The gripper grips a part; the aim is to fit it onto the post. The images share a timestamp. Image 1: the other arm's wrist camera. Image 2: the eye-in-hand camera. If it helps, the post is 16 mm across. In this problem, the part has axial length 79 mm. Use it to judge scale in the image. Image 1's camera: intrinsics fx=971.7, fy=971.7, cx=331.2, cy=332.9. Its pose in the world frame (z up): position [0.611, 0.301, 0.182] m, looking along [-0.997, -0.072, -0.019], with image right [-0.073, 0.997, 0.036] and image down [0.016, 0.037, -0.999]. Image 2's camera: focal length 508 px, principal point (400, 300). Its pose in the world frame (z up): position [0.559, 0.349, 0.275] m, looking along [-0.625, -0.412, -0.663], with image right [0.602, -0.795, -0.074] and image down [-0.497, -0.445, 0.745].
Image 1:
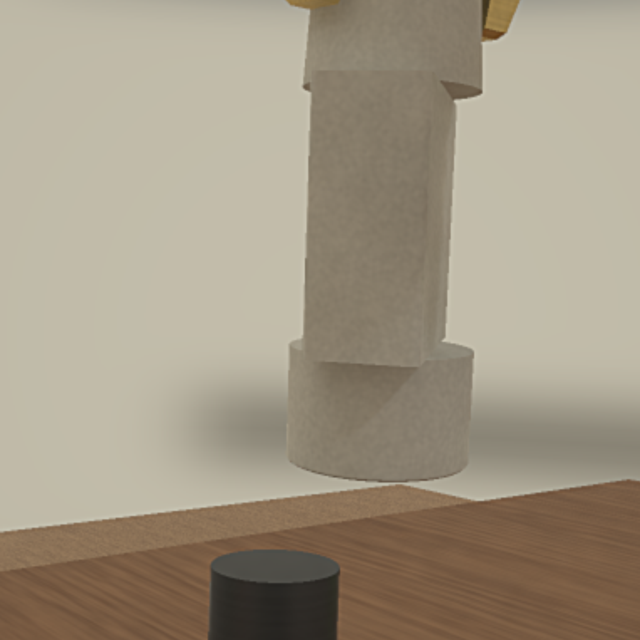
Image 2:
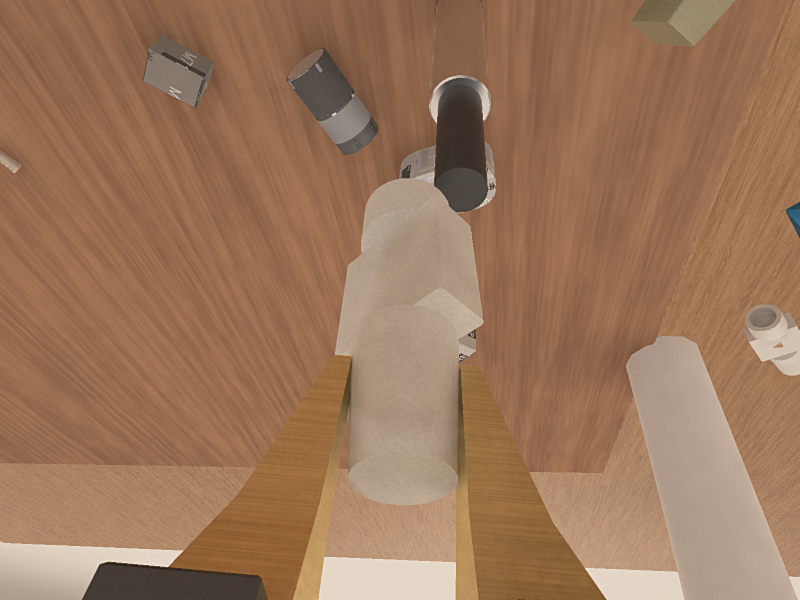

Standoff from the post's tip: 12.5 mm
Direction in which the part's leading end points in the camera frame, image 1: [-0.04, 0.99, 0.12]
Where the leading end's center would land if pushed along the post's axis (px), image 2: (410, 188)
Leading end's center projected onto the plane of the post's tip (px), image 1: (373, 552)

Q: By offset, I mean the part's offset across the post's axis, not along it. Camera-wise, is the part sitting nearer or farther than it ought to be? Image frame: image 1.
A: farther

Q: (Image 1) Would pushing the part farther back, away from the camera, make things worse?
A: Yes
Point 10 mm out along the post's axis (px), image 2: (460, 212)

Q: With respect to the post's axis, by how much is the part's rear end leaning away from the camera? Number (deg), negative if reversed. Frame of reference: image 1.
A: -6

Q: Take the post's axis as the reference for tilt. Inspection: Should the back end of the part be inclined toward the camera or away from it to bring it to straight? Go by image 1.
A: The back end should be inclined 6° away from the camera.
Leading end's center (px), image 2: (407, 215)
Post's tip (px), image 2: (460, 190)
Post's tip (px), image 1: (275, 565)
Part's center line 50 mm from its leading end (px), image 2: (405, 351)
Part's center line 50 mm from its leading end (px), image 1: (392, 71)
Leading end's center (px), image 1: (376, 458)
